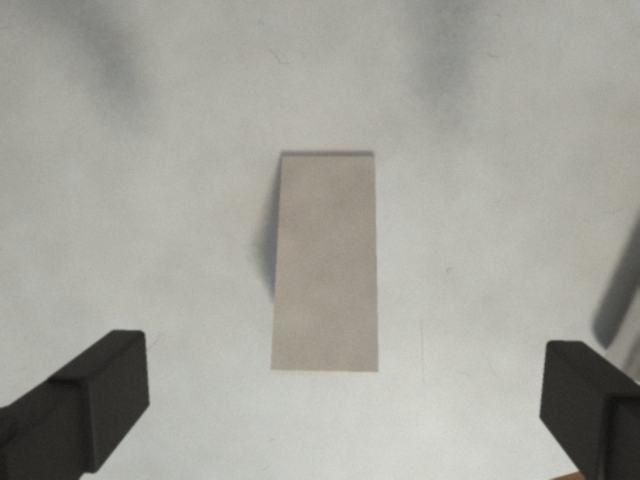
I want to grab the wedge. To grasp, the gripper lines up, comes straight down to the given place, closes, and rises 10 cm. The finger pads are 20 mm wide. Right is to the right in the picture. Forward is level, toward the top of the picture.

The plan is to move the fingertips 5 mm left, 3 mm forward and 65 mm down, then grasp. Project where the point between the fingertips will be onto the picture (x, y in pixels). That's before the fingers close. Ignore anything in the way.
[330, 294]

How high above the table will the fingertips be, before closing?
33 mm

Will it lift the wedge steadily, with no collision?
Yes.
